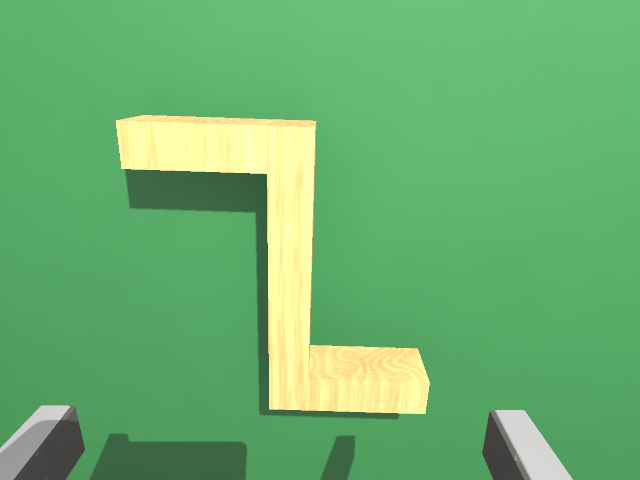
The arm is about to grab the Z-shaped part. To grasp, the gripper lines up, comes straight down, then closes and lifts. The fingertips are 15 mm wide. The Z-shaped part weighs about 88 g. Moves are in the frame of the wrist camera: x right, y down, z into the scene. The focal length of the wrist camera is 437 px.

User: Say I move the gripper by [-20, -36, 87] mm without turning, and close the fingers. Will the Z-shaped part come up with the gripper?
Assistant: Yes.
